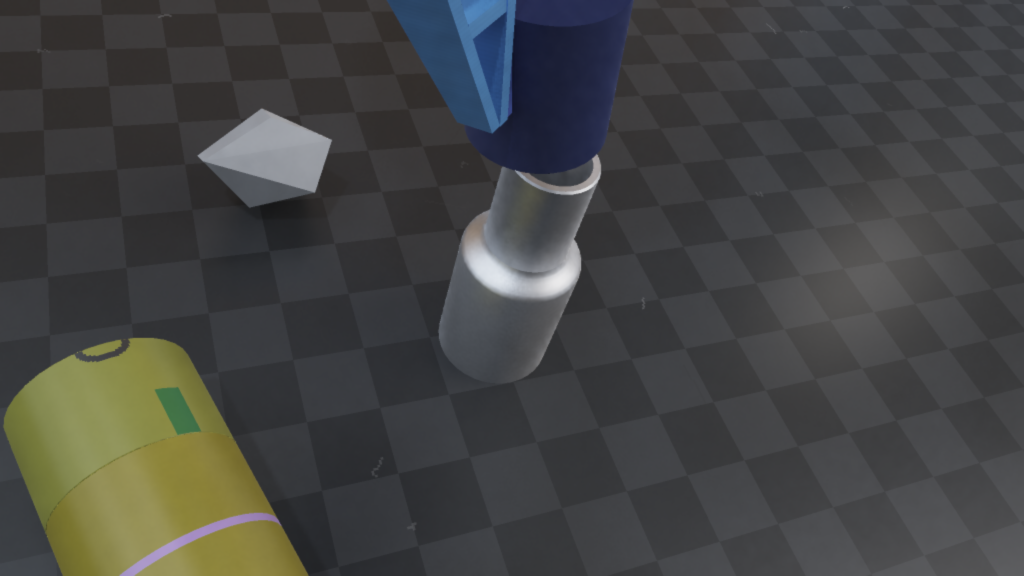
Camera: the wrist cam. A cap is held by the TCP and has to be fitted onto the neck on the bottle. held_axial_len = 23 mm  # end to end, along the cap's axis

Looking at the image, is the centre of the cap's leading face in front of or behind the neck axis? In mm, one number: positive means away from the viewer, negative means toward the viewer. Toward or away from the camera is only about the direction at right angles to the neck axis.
-3.7
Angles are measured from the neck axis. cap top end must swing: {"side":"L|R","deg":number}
{"side":"R","deg":9}
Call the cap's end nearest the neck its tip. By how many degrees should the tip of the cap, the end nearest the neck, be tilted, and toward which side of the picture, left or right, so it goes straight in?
9° to the left
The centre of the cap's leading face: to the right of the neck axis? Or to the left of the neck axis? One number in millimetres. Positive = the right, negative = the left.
-4.2
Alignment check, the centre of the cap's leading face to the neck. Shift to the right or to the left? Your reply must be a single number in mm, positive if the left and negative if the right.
-4.2
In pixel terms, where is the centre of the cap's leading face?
x=535, y=125
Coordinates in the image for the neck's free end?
x=555, y=157
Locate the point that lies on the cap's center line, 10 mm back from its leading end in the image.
x=542, y=65
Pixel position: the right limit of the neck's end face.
x=601, y=173
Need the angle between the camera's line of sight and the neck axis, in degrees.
49
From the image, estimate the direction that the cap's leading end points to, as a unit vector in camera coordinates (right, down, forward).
[-0.06, 0.62, 0.78]
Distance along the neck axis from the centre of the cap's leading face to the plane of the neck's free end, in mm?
7.6 mm
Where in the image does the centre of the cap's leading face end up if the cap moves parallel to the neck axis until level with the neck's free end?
x=523, y=164
